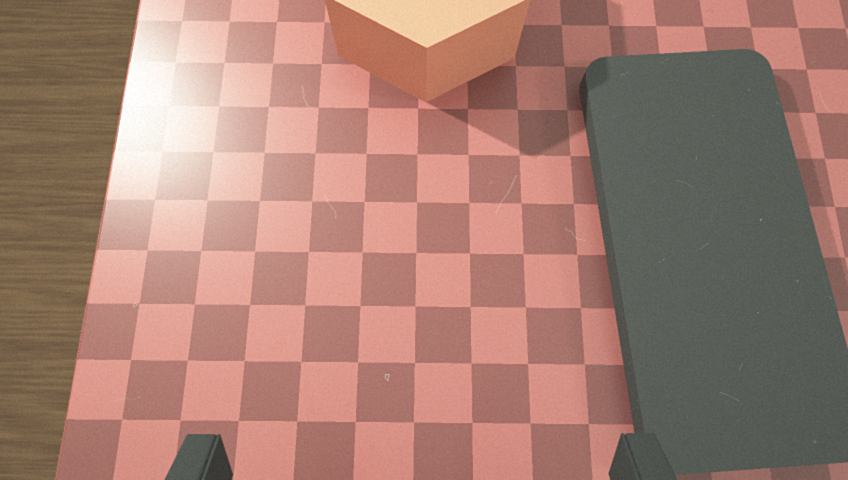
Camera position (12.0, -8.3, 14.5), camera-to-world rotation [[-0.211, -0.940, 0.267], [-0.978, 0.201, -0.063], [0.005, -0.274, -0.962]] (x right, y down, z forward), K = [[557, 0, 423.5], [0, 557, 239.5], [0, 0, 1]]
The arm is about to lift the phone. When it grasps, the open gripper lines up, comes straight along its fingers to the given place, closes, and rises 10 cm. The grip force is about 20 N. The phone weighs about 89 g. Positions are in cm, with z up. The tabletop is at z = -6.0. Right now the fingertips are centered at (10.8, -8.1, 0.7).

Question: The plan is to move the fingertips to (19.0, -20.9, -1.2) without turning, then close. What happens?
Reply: The fingers miss it, and close on air.

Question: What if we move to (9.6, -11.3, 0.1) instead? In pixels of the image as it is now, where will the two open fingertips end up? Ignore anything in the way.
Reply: (376, 472) and (750, 471)

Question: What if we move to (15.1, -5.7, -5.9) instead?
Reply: (210, 327) and (457, 327)

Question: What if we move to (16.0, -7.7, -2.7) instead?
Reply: (231, 272) and (517, 272)

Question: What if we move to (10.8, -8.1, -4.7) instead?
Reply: (282, 438) and (559, 438)
